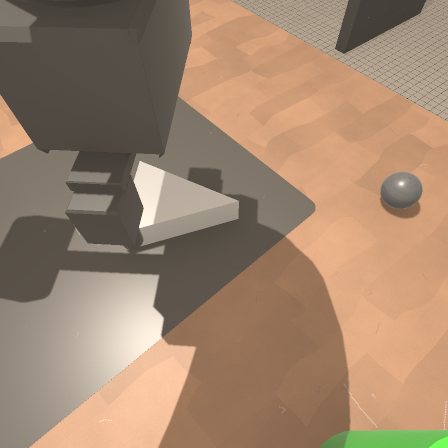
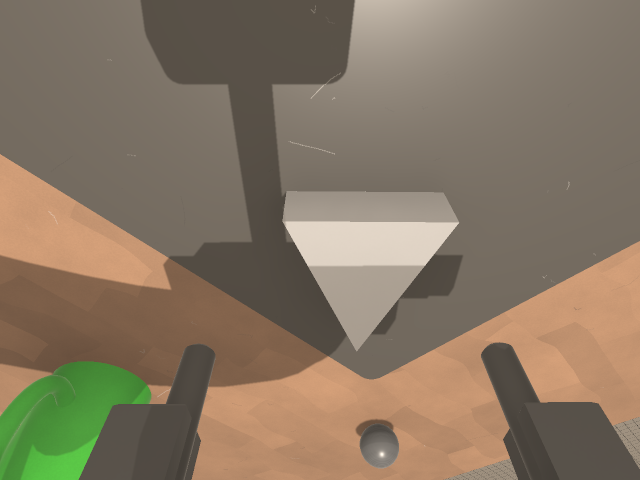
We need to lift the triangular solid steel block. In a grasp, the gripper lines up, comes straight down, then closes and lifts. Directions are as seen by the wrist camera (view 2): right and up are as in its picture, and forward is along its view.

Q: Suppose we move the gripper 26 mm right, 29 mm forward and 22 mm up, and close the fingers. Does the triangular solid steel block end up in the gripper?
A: No

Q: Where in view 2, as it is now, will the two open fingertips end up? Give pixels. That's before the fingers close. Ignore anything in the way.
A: (294, 281) and (511, 280)

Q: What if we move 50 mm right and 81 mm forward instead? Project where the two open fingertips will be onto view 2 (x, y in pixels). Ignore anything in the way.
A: (341, 309) and (506, 308)
